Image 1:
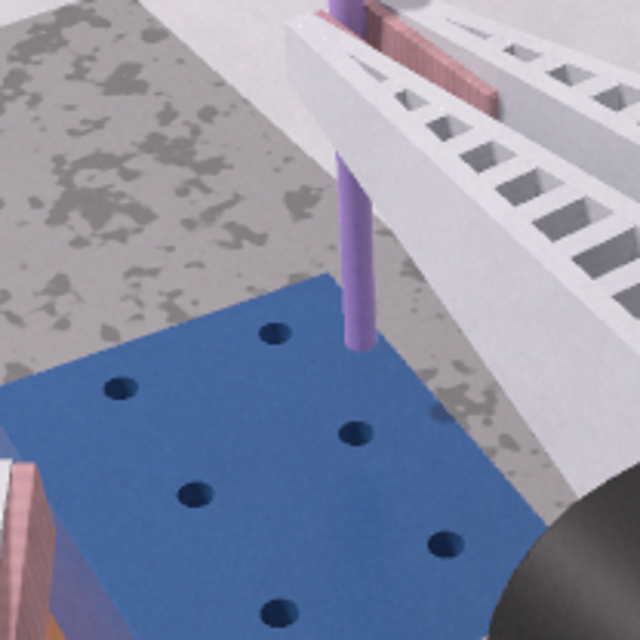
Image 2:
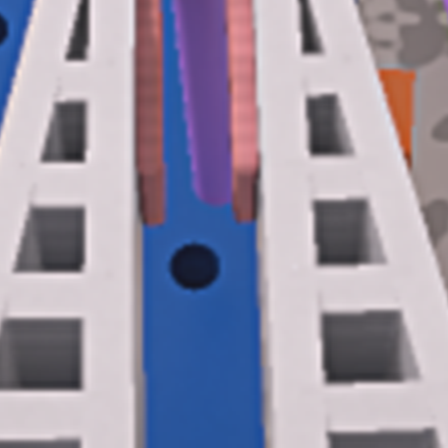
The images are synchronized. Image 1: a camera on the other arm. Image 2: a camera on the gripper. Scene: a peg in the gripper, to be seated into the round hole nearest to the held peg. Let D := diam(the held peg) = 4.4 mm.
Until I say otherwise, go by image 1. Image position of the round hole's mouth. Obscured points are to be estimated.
(356, 433)
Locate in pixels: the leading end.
(361, 344)
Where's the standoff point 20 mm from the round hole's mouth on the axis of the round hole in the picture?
(354, 325)
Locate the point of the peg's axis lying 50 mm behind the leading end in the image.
(347, 34)
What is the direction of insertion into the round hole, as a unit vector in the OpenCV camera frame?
[-0.01, 0.69, 0.72]
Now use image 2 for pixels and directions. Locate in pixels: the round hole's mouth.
(195, 266)
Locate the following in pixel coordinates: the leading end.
(217, 187)
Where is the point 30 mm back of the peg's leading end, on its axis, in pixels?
(203, 25)
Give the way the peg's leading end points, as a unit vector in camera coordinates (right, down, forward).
[0.05, 0.55, 0.83]
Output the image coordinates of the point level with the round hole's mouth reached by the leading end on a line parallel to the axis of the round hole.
(217, 250)
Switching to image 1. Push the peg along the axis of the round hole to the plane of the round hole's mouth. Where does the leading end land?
(362, 420)
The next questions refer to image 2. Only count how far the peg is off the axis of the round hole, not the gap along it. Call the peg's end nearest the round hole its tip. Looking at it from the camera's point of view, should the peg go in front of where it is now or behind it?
front
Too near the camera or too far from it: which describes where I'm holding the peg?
Too far from it.
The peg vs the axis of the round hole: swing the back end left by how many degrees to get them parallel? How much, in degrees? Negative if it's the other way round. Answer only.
-2
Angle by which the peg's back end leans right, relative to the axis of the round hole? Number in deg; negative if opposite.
-2
